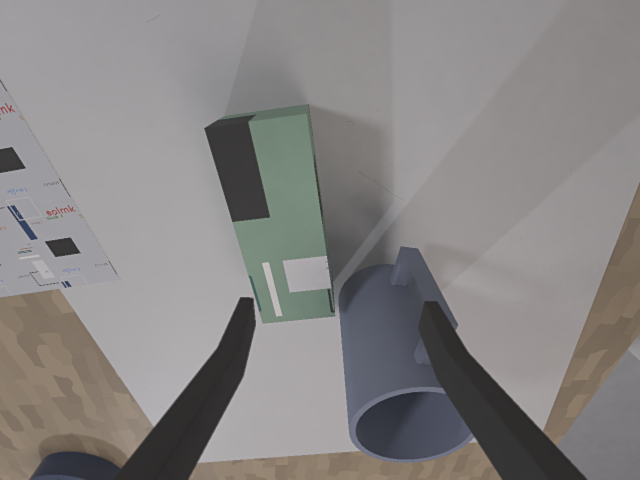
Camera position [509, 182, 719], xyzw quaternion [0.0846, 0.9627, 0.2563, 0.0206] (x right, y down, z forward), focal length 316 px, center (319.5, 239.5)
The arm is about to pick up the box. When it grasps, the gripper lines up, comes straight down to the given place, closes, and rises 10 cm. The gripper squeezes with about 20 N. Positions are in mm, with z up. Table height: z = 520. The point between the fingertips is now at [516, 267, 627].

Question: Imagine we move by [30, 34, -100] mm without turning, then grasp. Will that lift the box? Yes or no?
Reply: Yes

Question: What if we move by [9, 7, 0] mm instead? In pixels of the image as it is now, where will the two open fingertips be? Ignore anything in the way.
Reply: [239, 328] and [399, 331]

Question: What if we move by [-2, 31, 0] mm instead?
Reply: [279, 364] and [427, 366]

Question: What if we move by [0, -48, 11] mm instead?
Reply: [200, 209] and [428, 215]

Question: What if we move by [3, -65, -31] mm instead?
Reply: [213, 122] and [387, 128]
